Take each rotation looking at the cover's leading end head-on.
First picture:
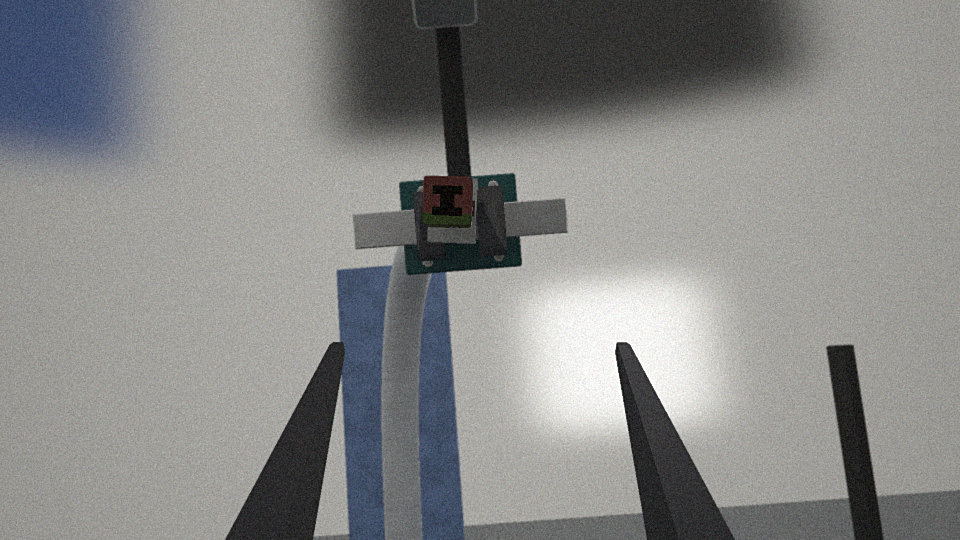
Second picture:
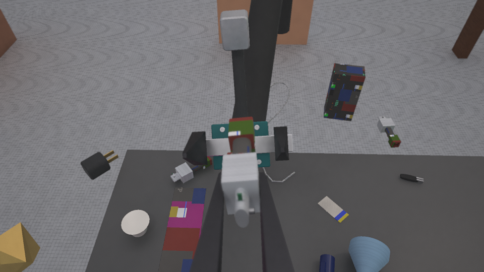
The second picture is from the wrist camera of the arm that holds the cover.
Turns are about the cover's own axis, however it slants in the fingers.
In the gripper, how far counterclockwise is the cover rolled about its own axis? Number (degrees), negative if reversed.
-6

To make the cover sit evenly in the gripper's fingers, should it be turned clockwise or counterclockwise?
counterclockwise

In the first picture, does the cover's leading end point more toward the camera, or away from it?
toward
